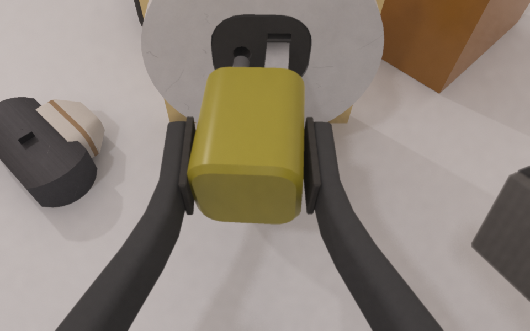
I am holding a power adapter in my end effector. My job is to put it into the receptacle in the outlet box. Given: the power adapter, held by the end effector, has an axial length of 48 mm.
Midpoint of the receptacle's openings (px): [261, 54]
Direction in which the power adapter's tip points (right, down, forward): [0.07, -0.82, 0.56]
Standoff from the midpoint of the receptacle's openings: 3.0 mm
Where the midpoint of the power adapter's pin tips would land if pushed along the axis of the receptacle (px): [261, 54]
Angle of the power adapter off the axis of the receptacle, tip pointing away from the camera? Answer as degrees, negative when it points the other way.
-1
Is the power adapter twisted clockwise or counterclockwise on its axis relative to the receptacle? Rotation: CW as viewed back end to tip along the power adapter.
Counterclockwise
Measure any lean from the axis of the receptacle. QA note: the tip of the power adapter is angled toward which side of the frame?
Right
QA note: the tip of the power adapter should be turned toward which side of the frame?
Left
